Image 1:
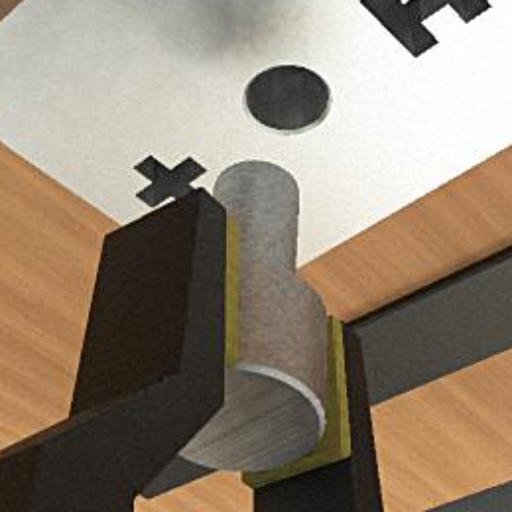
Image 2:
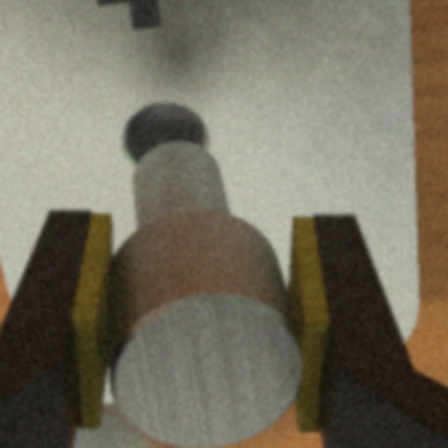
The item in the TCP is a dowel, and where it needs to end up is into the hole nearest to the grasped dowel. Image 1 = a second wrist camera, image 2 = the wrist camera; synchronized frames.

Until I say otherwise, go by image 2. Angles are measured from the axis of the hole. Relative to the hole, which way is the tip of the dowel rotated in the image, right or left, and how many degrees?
Left, 4.8 degrees
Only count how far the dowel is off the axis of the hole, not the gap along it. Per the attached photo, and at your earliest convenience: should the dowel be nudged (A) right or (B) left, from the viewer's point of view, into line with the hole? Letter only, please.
B
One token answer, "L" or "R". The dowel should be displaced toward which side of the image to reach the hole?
L
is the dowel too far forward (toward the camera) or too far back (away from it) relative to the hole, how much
too far forward, 3.6 mm
